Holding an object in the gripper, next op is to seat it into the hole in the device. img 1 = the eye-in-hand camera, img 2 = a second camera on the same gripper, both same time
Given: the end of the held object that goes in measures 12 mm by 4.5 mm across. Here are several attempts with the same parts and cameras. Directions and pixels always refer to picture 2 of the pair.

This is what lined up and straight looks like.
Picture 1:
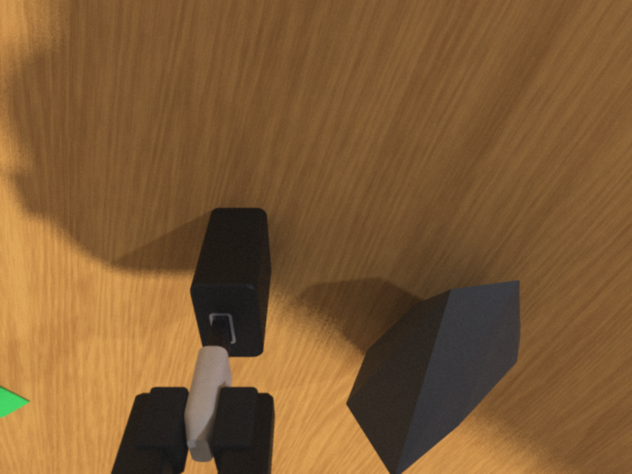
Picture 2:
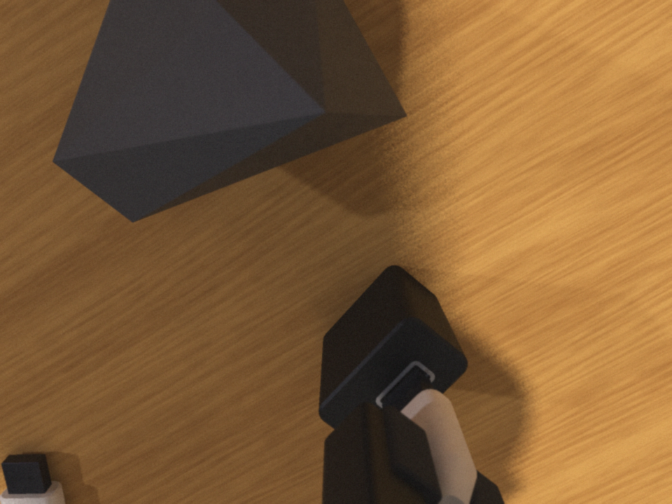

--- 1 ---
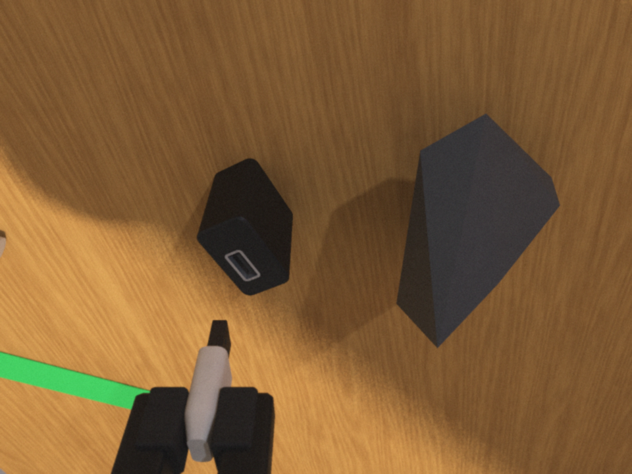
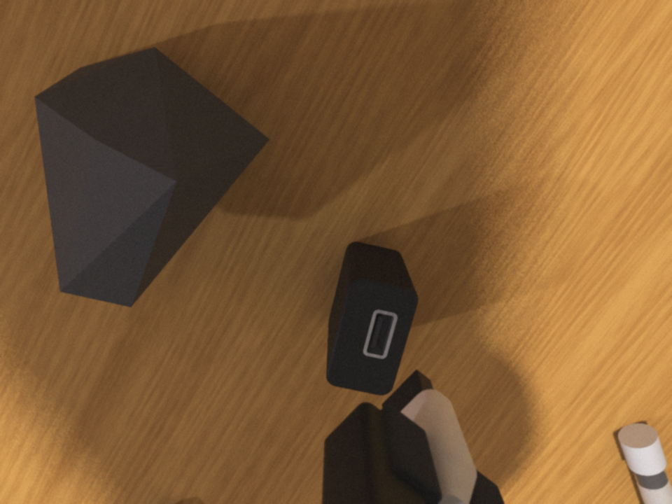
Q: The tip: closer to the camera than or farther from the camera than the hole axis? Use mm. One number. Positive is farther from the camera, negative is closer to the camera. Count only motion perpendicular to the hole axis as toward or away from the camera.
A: +1.5

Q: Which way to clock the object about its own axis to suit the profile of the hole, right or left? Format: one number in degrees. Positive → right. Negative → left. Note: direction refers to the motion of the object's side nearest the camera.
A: -27
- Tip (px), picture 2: (405, 392)
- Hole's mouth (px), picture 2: (380, 334)
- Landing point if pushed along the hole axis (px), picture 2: (393, 337)

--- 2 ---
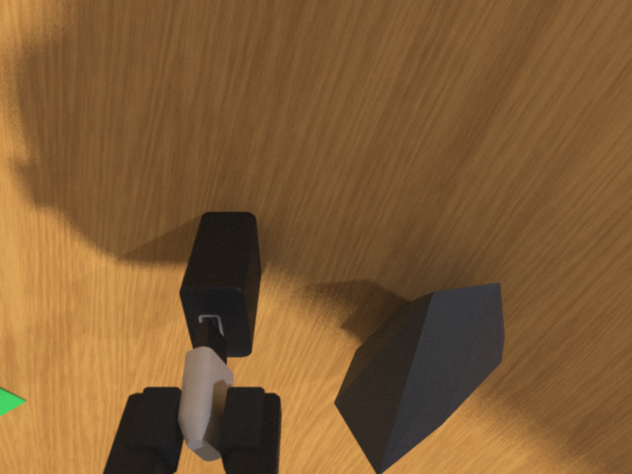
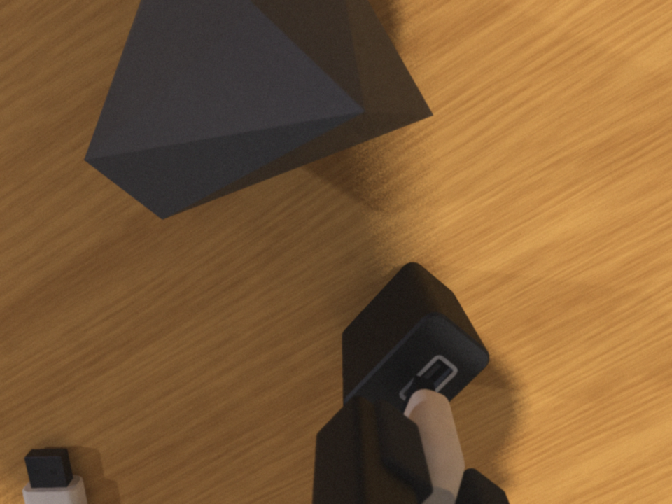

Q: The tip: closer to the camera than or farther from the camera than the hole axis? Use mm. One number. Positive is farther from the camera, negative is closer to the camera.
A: +0.9

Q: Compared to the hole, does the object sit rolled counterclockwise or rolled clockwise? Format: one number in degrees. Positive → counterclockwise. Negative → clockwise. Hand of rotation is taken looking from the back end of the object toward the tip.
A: +22
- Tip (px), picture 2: (415, 400)
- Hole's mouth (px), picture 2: (428, 382)
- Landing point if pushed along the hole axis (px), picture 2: (412, 390)

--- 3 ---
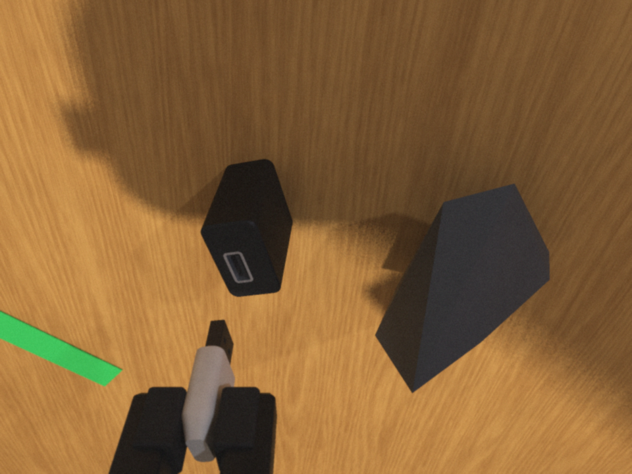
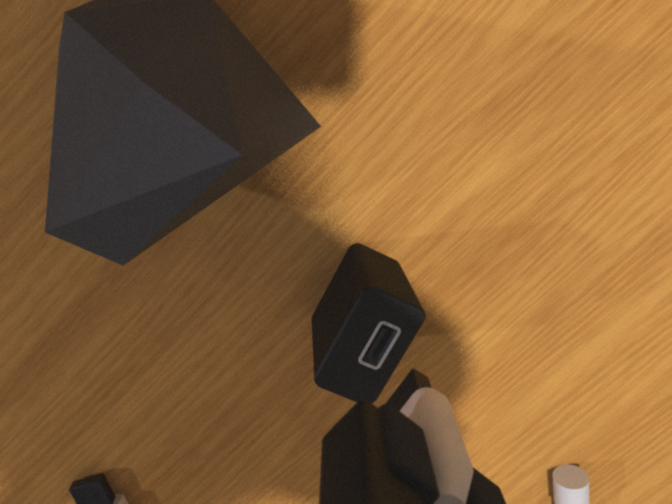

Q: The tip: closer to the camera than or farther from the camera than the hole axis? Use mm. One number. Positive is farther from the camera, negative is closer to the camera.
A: -1.5

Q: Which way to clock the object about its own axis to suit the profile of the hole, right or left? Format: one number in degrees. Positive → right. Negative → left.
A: -6
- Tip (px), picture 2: (405, 391)
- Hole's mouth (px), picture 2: (379, 345)
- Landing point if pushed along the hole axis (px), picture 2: (387, 337)

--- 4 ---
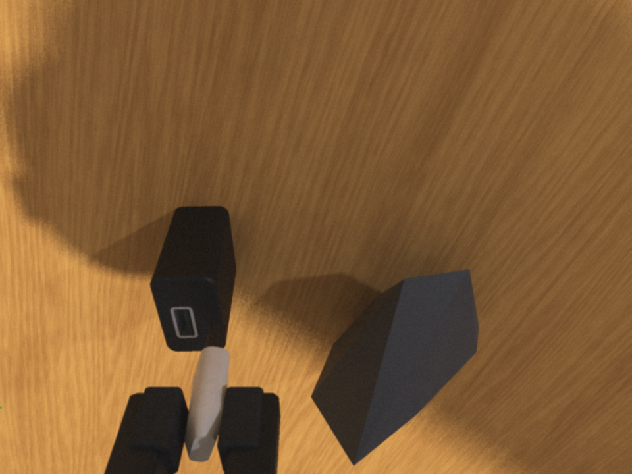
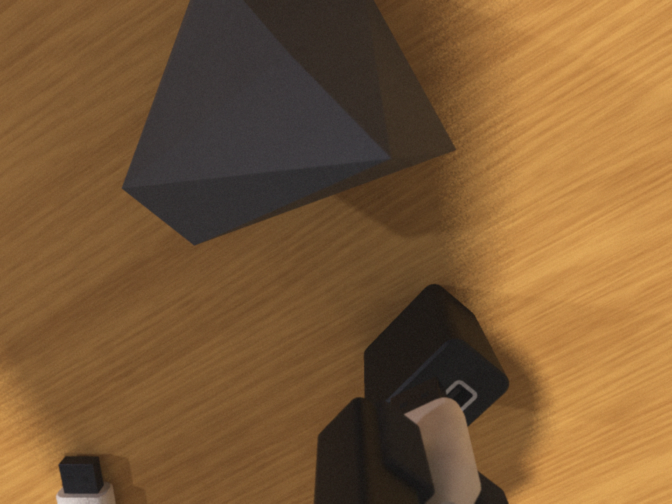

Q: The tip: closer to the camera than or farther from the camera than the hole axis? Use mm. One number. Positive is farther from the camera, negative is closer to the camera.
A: -8.6

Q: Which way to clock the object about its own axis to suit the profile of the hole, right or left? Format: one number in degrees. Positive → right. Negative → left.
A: -18
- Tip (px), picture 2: (418, 394)
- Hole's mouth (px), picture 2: (448, 406)
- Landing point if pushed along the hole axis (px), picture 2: (415, 380)
